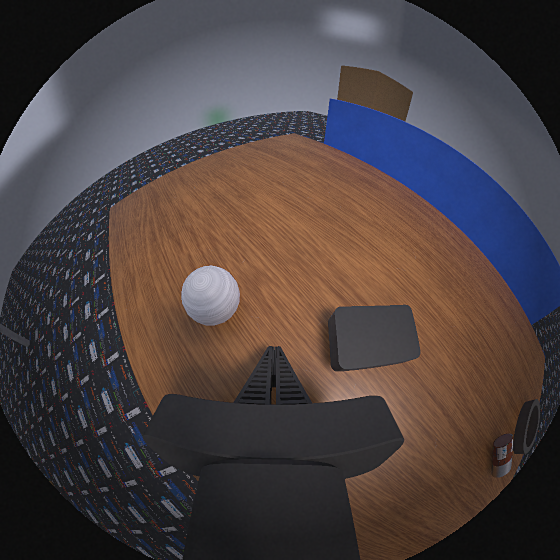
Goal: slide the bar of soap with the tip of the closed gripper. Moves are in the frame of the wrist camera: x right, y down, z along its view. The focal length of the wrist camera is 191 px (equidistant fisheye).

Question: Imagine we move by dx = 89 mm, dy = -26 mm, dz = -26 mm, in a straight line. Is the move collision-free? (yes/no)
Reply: no

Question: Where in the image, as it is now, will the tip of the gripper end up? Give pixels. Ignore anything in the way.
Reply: (394, 324)

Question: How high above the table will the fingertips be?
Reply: 44 mm

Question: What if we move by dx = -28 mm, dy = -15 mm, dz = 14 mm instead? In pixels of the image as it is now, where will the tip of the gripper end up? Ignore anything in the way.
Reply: (243, 330)

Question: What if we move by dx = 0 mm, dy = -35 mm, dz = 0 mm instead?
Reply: (274, 311)

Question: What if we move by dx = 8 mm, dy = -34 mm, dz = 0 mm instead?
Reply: (285, 312)
